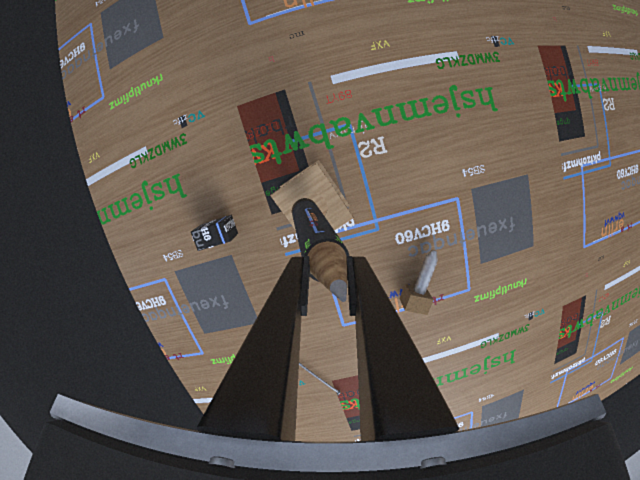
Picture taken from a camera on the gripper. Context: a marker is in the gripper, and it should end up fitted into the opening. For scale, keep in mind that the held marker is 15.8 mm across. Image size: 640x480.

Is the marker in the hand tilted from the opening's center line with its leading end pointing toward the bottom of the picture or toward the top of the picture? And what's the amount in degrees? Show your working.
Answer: Leading end at (304, 210)
50 mm back along its center line: (314, 232)
If it were straight, that would be at (296, 234)
The difference has a component of 1.2 px toward the top of the picture
At about 2.18 px/mm, that's 1.2 / 2.18 = 0.6 mm
Its back end leans asin(0.6 / 50) = 1° that way, so its leading end points toward the bottom of the picture
So: 1° down
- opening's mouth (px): (312, 208)
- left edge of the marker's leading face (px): (293, 211)
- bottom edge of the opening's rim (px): (312, 222)
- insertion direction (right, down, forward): [0.03, -0.31, 0.95]
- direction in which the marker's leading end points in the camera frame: [-0.13, -0.30, 0.95]
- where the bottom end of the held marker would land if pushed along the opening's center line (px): (305, 207)
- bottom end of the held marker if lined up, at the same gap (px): (312, 210)
